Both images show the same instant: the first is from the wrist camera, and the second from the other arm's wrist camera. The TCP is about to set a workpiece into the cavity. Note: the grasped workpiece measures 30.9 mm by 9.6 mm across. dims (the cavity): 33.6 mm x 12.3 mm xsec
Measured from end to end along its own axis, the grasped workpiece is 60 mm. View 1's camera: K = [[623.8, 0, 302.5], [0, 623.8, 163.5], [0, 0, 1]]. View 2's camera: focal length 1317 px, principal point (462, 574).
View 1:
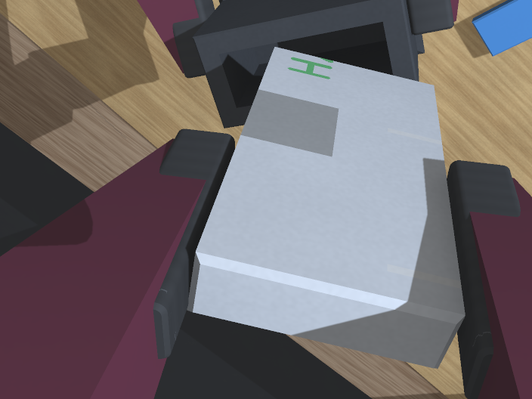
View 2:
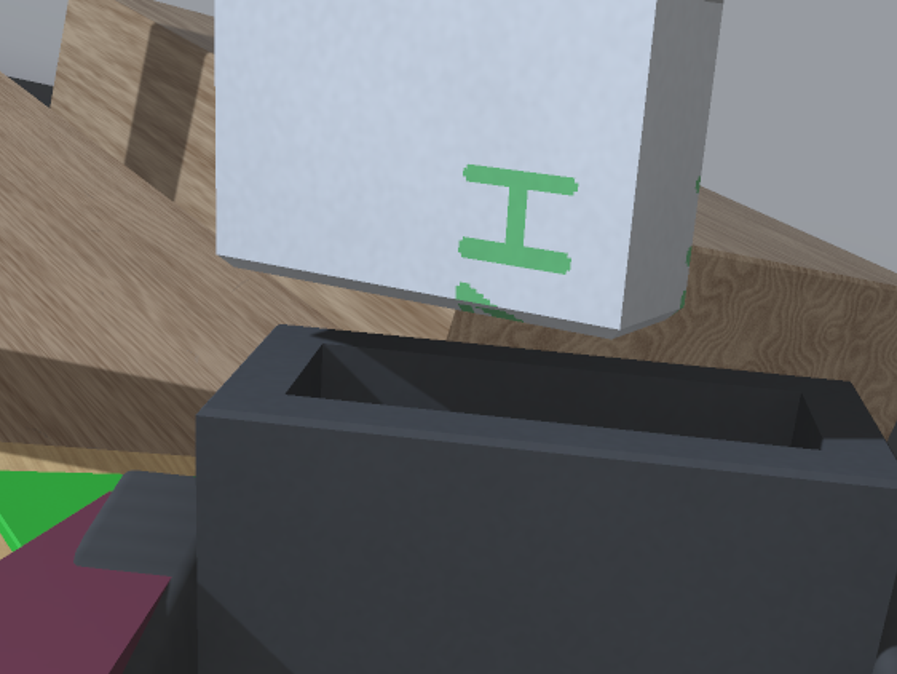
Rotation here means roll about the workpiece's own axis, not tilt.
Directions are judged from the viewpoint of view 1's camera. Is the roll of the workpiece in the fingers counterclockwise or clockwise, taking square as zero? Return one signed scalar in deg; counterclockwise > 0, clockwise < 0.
-8
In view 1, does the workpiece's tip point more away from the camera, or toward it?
away
